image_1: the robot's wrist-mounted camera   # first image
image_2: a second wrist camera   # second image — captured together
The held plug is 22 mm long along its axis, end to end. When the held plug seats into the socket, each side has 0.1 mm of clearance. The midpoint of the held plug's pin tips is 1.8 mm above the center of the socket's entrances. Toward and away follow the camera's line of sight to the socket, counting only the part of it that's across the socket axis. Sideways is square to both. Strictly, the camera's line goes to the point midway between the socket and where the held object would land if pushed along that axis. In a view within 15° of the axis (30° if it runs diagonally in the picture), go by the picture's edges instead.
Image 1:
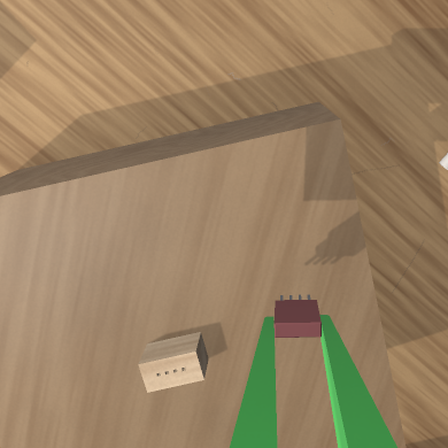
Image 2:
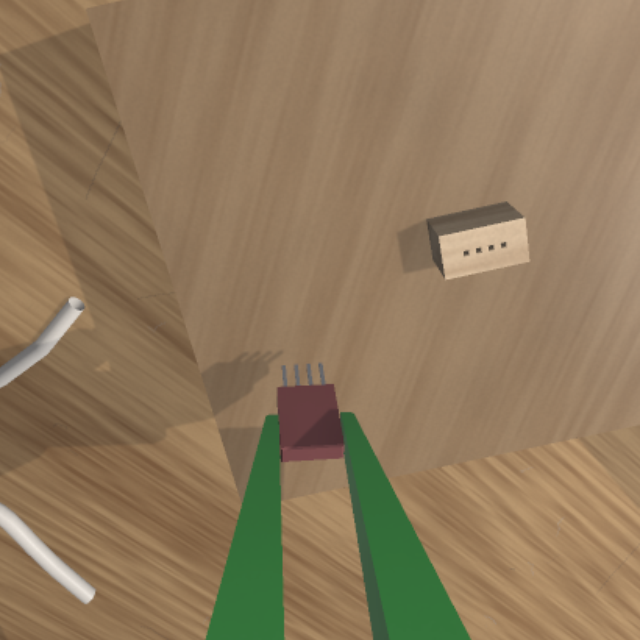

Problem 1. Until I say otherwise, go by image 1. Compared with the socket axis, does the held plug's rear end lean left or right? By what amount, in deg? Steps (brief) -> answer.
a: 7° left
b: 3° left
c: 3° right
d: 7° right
Tip at (295, 296)
20 mm back along its center line: (297, 327)
If it were straight, that would be at (300, 339)
The difference has a component of 4.2 px left
At about 4.14 px/mm, that's 4.2 / 4.14 = 1.0 mm
Its rear end leans asin(1.0 / 20) = 3° that way, so its tip points right
=> b
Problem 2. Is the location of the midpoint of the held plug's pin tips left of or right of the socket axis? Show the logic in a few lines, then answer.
Tip at (295, 296), socket at (171, 372)
Gap along the axis ≈ 1.8 mm
Pushed straight in, it lands at (294, 292)
Its miss has a component of 111.5 px right
Scale that way ≈ 3.43 px/mm
Offset = 111.5 / 3.43 = 32.5 mm
=> right
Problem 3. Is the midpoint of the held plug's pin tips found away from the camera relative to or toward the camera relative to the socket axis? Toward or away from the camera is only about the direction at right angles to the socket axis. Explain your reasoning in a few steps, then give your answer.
Image 1: tip at (295, 296), socket at (171, 372)
Image 2: tip at (302, 365), socket at (484, 249)
Let g be the gap along the axis, d the offset away from image 1's camera, and s the offset to the right in image 1
s ≈ 32.5 mm
In image 1 it looks -26.0 mm out along the axis: 0.63 g + 0.76 d - 0.13 s = -26.0
In image 2 it looks -4.1 mm out along the axis: 0.51 g - 0.55 d - 0.66 s = -4.1
Solving: g = 1.6 mm, d = -30.0 mm
=> toward
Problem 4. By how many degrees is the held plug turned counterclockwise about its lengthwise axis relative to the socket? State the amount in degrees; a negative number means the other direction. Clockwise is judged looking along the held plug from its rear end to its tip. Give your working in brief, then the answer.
Across its tip, its midline runs from (280, 296) to (310, 296)
Matched to the socket, that would run from (280, 299) to (309, 293)
So it's rolled about 12° clockwise
=> -12
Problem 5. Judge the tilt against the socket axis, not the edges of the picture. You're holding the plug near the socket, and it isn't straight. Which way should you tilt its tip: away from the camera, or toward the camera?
toward
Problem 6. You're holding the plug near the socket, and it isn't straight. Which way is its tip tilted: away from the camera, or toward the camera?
away
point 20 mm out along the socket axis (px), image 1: (154, 426)
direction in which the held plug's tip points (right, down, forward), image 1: [-0.01, -0.04, 1.00]
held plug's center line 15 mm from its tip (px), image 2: (309, 423)
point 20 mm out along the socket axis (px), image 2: (526, 297)
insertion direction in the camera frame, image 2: [-0.05, -0.31, 0.95]
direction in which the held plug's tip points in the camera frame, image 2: [-0.08, -0.45, 0.89]
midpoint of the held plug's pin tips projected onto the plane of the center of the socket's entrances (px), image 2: (301, 360)
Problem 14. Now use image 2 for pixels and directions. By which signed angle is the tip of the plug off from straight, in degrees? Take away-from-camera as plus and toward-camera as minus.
-9°
